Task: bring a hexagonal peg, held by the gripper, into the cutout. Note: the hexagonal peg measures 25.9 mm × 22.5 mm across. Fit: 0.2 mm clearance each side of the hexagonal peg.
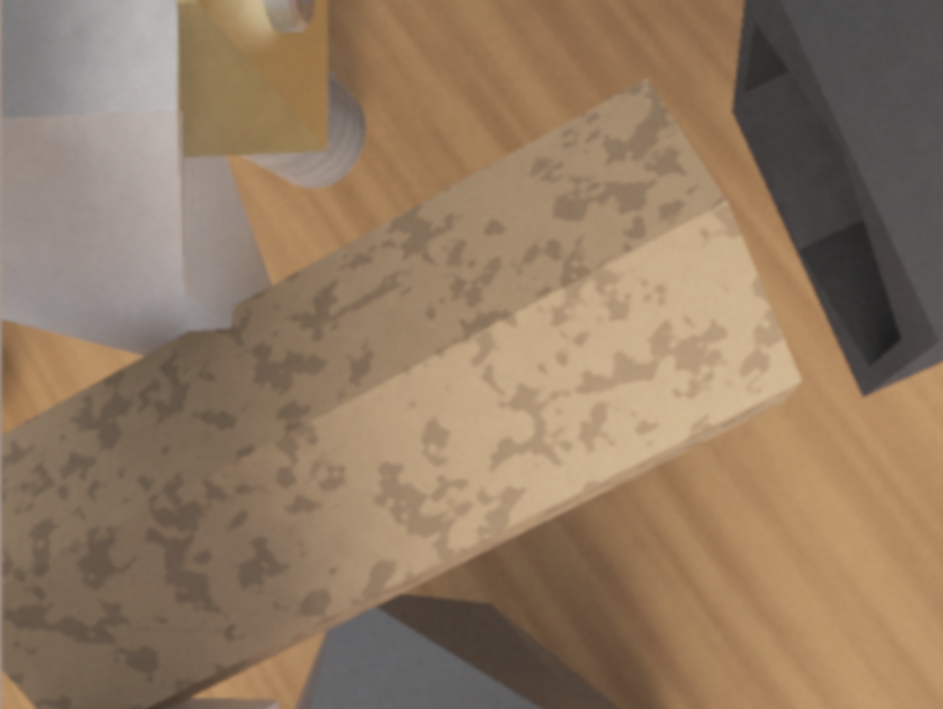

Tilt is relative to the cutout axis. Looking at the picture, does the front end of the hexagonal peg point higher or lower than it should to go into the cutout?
higher
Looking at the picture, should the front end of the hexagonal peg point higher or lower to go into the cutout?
lower
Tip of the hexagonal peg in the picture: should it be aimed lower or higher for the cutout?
lower
